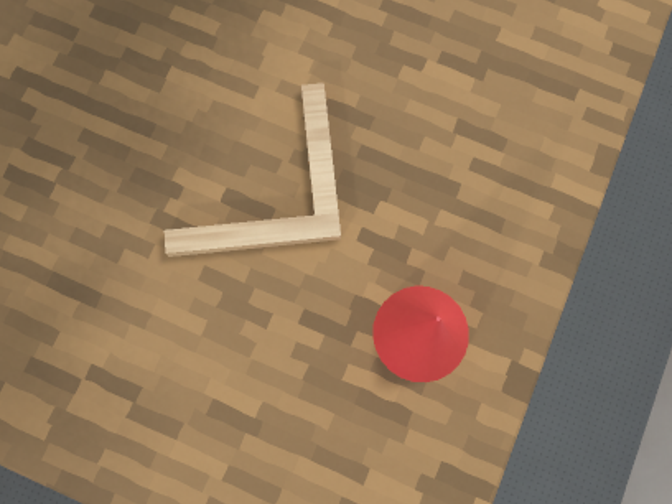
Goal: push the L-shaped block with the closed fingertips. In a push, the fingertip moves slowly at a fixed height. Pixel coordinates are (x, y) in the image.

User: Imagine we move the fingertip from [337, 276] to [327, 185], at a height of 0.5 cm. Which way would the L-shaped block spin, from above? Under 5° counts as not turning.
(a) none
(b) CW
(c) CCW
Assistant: c
